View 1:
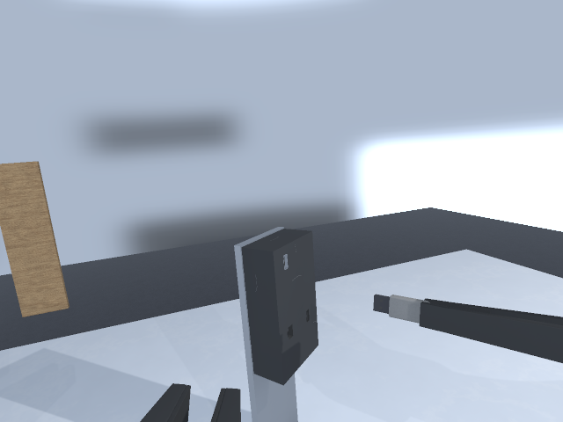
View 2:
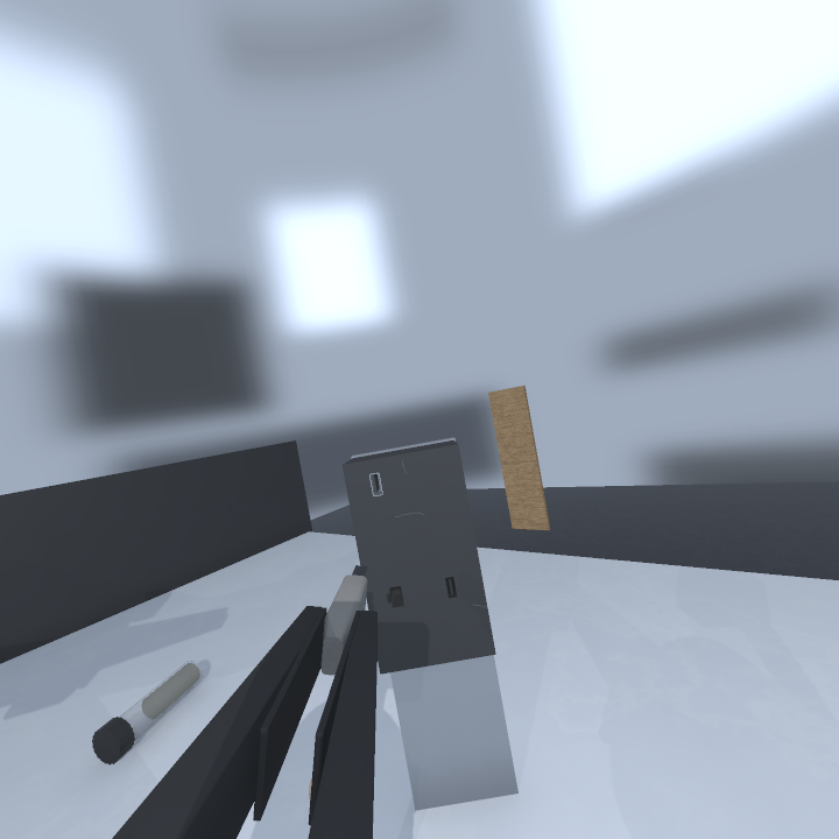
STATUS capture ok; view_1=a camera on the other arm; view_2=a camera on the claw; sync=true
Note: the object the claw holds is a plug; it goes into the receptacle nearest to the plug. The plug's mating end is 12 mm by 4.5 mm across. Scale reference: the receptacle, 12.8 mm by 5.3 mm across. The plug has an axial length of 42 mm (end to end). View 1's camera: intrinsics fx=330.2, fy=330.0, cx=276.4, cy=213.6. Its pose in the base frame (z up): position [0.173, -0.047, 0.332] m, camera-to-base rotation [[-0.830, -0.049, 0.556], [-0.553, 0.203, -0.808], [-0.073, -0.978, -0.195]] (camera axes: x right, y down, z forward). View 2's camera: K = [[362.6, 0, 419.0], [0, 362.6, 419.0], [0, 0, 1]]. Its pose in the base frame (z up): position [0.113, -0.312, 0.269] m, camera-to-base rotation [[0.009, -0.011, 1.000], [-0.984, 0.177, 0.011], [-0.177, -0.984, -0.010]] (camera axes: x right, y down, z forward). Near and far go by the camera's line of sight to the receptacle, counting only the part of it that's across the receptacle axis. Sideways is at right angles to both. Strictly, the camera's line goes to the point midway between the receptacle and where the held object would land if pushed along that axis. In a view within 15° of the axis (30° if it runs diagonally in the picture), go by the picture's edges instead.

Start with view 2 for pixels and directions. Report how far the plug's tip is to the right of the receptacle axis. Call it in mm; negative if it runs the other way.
13
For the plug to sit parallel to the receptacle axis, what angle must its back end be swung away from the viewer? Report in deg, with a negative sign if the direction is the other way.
0
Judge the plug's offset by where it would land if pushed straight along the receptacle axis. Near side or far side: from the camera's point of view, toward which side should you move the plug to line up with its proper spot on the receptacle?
Near side
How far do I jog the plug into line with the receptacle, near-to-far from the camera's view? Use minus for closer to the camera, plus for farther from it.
-17 mm
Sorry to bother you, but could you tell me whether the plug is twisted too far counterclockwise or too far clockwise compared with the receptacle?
Clockwise
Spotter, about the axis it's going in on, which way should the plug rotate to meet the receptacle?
Counterclockwise
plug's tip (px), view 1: [374, 302]
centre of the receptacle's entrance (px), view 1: [285, 261]
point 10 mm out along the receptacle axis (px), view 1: [295, 263]
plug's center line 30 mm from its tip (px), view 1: [416, 310]
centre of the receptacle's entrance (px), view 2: [376, 484]
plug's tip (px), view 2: [360, 581]
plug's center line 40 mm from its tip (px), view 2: [334, 650]
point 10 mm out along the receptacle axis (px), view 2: [373, 488]
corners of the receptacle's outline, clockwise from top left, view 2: [369, 474], [378, 473], [382, 494], [373, 496]
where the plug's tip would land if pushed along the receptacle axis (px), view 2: [383, 520]
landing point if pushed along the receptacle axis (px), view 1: [287, 285]
